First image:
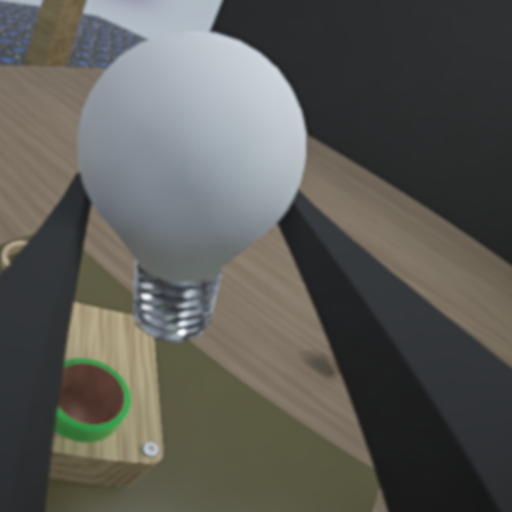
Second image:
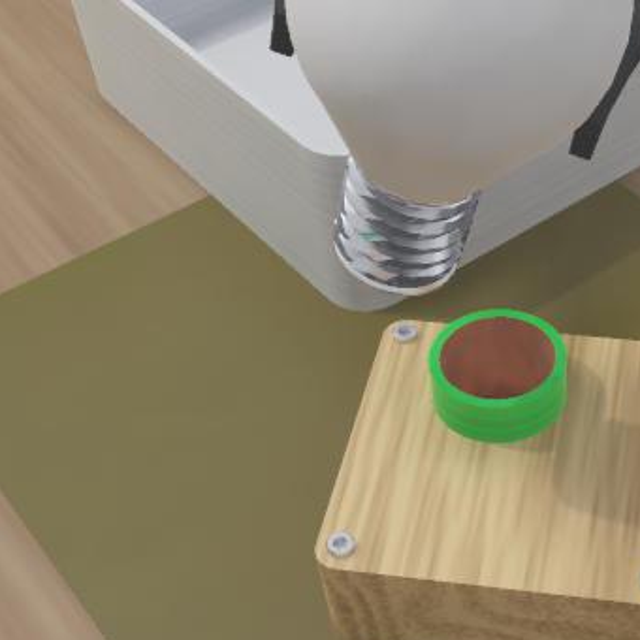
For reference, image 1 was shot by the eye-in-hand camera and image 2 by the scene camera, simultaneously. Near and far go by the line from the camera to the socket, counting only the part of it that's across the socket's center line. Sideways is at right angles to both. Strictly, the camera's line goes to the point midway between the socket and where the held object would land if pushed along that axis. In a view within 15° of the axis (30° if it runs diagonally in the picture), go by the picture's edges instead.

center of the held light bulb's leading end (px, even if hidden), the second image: (395, 250)

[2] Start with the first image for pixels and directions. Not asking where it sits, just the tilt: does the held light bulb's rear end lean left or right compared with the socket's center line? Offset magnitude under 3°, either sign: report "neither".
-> left
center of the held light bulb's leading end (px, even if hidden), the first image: (172, 314)
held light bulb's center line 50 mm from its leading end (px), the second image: (448, 44)
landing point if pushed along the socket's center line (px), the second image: (411, 385)
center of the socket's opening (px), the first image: (89, 392)
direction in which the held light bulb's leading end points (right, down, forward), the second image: [-0.25, 0.57, 0.78]
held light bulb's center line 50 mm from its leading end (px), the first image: (188, 178)

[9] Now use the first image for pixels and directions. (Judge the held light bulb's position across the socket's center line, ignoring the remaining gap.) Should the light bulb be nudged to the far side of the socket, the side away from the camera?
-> No

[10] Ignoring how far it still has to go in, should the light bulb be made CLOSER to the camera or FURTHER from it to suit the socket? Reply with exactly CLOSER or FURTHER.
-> CLOSER
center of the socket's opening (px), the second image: (497, 356)
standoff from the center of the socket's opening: 39 mm
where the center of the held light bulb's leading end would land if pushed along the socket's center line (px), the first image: (135, 375)

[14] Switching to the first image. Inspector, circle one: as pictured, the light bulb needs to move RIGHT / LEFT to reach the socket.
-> Left

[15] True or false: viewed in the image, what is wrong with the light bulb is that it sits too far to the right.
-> True
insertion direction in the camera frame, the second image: [0.03, 0.65, 0.76]
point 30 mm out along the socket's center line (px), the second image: (492, 254)

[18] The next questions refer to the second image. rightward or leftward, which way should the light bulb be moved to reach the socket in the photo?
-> rightward

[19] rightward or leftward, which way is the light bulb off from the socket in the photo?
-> leftward

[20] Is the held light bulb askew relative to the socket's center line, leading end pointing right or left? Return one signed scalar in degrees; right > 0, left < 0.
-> -15

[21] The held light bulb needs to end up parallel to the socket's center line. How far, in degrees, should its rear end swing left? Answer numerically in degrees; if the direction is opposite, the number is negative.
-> 15
